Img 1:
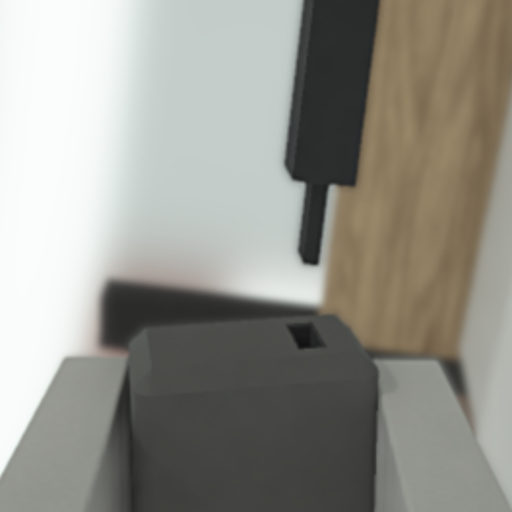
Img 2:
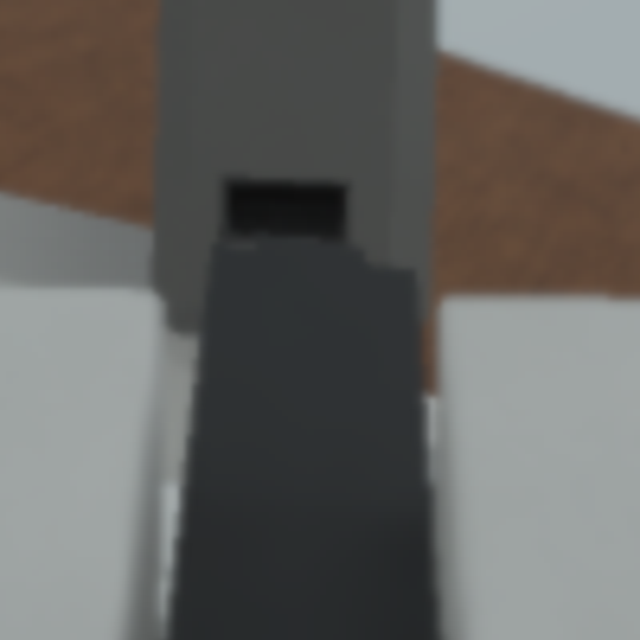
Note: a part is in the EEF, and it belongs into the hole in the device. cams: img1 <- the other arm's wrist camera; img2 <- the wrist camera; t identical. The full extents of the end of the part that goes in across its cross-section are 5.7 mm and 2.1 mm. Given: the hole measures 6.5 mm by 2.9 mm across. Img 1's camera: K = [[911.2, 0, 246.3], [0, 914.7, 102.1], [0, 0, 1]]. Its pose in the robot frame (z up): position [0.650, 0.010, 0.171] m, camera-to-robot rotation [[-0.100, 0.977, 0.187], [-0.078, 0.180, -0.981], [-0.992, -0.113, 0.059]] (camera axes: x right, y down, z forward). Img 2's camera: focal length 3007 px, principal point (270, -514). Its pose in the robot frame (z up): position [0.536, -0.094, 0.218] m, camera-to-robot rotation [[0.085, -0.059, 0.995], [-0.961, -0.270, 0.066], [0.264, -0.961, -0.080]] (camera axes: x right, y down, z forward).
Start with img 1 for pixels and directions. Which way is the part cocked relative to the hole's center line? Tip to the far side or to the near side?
near side
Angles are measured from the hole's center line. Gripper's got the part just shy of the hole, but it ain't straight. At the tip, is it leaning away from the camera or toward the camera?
Toward
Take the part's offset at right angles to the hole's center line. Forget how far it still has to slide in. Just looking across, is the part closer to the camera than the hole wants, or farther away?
farther away
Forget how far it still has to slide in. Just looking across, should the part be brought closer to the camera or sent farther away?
closer
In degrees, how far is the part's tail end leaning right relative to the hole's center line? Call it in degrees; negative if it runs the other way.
6
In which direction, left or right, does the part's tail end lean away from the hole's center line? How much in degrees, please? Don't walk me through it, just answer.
right, 6 degrees
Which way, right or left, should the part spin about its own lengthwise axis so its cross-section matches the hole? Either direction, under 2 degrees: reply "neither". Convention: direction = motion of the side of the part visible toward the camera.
right
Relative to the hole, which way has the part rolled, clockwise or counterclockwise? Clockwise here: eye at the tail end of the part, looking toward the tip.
clockwise
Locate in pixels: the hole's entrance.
(305, 335)
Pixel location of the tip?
(307, 259)
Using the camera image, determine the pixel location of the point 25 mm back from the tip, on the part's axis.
(333, 54)
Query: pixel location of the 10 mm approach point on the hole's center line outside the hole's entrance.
(306, 256)
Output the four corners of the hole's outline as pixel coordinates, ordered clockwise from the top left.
(288, 325), (310, 323), (323, 346), (299, 348)
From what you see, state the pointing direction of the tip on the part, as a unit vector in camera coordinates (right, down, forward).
[-0.11, 0.99, 0.12]
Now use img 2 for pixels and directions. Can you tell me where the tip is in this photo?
(306, 259)
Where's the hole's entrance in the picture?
(284, 211)
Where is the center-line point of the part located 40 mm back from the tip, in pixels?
(296, 611)
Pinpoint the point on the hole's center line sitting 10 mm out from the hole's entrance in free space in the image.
(274, 250)
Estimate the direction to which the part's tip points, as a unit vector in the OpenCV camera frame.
[0.02, -0.08, 1.00]
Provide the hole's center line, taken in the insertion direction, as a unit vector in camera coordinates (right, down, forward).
[0.06, 0.04, 1.00]
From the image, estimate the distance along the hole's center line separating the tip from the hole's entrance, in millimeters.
9.0 mm
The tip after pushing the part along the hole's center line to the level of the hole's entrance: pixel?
(313, 223)
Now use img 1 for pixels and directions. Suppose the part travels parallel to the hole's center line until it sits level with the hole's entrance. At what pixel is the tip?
(307, 329)
